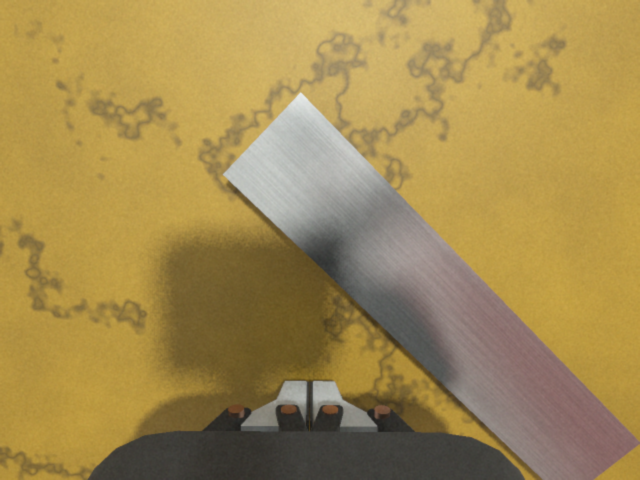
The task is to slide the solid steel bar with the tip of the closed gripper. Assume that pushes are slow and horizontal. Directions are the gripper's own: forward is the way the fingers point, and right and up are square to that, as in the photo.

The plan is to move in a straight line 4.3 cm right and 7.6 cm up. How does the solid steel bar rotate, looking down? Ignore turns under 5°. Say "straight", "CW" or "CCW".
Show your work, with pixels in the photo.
The push goes from (309, 409) to (455, 186).
In the photo, it goes mostly up.
The center of mass is at (440, 308). Projected to the push's height, it's at (438, 304).
The push's line passes left of the center of mass.
Pushing up, left of the center of mass, turns it clockwise.
Answer: CW
